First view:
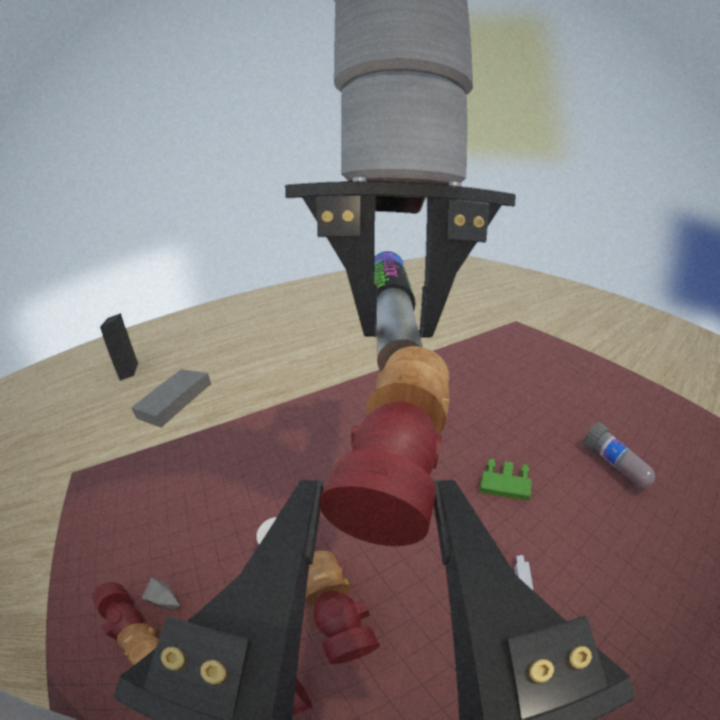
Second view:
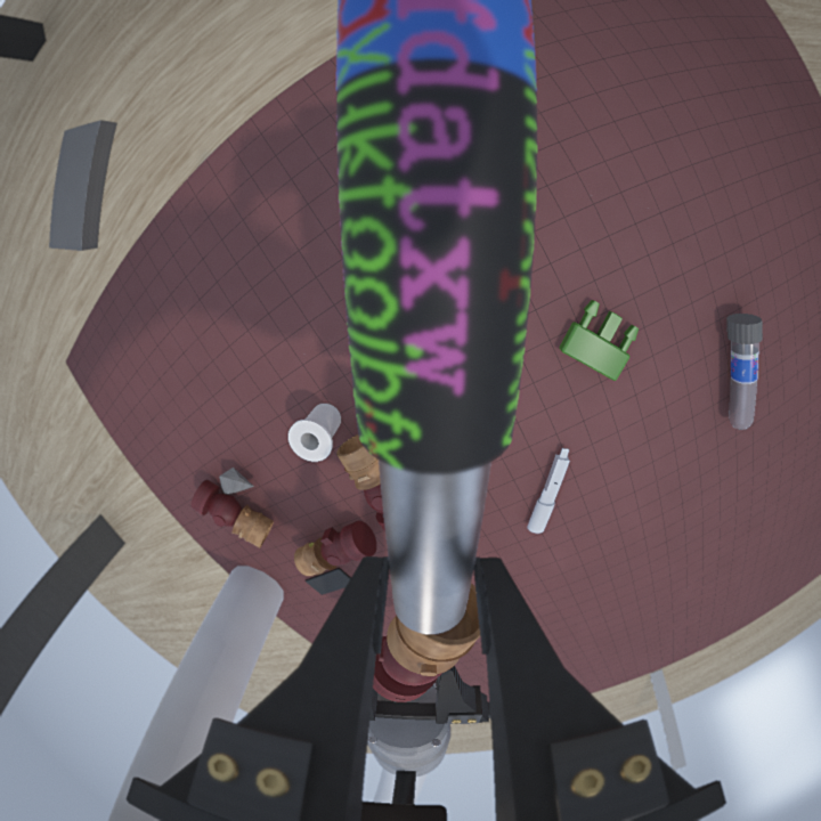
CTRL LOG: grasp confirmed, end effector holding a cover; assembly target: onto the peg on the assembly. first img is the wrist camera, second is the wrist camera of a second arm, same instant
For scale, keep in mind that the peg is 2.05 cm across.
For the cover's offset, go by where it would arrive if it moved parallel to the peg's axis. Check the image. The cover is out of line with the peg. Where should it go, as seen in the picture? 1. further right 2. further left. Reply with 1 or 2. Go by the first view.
2
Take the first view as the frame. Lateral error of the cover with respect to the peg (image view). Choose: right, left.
Right
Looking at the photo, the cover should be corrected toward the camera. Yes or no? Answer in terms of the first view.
Yes
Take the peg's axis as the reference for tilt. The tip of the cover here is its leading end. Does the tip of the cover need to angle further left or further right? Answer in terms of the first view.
Further left
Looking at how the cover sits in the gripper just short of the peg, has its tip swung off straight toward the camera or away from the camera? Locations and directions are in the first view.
Its tip has swung 4° away from the camera.
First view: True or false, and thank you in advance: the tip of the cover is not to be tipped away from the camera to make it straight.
True
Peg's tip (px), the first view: [401, 360]
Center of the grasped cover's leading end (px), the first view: [416, 374]
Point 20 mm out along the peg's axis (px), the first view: [405, 390]
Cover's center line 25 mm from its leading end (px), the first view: [405, 414]
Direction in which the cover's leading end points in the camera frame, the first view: [0.29, -0.52, 0.80]
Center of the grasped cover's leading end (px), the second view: [449, 607]
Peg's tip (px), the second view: [430, 602]
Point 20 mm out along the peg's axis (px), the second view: [429, 630]
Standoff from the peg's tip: 7 mm
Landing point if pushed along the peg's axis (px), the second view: [451, 596]
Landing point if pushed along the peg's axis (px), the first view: [415, 364]
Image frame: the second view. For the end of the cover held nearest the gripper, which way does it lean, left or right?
left
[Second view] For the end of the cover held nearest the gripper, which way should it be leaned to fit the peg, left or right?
right
